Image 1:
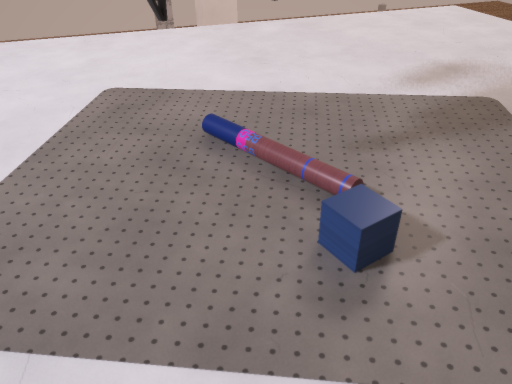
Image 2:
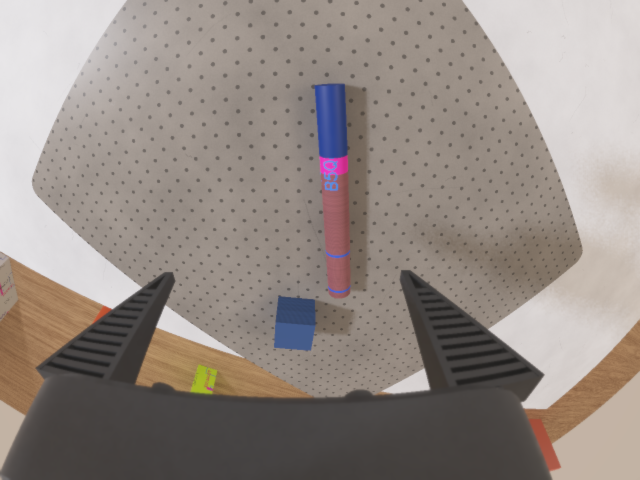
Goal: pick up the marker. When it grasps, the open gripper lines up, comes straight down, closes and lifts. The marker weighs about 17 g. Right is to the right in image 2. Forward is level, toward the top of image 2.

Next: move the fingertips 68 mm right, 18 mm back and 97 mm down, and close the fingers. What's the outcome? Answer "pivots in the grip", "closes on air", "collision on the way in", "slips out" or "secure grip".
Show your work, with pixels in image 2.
Open fingertips: [344, 202] and [460, 203]
Their height above the table: 6 mm
Way in: a finger hits the marker at [340, 211].
Answer: collision on the way in

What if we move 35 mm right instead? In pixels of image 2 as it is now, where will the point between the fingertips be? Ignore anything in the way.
[389, 275]

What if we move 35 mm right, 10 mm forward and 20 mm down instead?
[383, 219]

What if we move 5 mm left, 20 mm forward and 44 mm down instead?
[276, 173]
